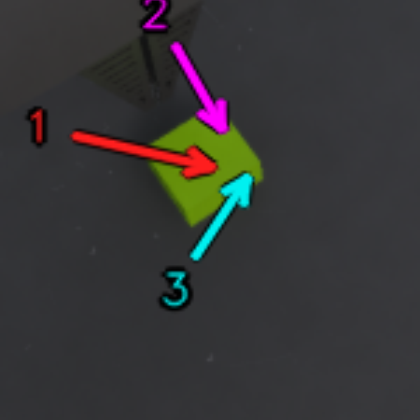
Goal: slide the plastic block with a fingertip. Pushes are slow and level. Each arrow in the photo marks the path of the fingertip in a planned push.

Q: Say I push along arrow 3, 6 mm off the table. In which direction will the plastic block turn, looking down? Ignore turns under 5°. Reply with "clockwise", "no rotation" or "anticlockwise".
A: anticlockwise
